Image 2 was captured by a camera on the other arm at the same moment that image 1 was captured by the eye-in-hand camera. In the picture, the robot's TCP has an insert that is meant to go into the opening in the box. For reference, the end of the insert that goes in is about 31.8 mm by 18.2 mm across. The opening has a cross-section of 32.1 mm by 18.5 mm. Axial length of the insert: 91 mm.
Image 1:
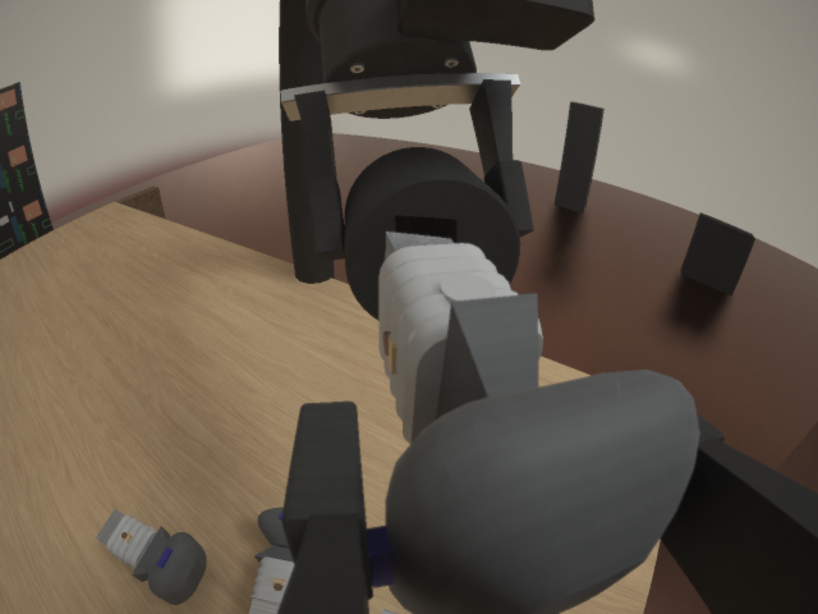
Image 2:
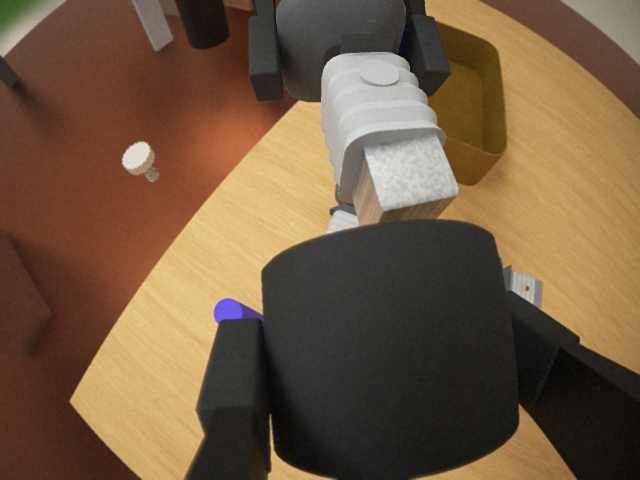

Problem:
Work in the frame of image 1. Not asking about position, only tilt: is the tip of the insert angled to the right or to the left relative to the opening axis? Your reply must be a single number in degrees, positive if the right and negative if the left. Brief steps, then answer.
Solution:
Tip at (415, 278)
50 mm back along its center line: (478, 406)
If it were straight, that would be at (456, 411)
The difference has a component of 22.5 px to the right
At about 5.17 px/mm, that's 22.5 / 5.17 = 4.4 mm
Its tail end leans asin(4.4 / 50) = 5° that way, so its tip points to the left
Answer: -5
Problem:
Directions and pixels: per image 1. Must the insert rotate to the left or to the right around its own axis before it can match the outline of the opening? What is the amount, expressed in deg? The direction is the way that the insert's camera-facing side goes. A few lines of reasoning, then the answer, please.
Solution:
Across its tip, its midline runs from (386, 280) to (443, 275)
Matched to the opening, that would run from (386, 283) to (443, 273)
So it's rolled about 6° to the right
Answer: Left, 6°
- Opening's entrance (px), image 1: (428, 260)
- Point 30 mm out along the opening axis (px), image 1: (450, 316)
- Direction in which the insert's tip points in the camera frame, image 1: [-0.21, -0.58, 0.79]
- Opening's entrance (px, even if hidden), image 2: (391, 260)
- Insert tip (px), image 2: (405, 225)
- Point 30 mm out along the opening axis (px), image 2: (372, 157)
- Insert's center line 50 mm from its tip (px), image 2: (358, 88)
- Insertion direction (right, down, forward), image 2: [0.08, 0.95, -0.30]
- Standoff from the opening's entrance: 9.2 mm
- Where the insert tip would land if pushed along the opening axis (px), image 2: (411, 259)
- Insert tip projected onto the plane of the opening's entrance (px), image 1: (410, 263)
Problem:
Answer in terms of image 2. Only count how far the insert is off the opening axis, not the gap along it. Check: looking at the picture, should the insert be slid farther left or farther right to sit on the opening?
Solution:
Farther left
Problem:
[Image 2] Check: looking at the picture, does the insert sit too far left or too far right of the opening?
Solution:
Too far right
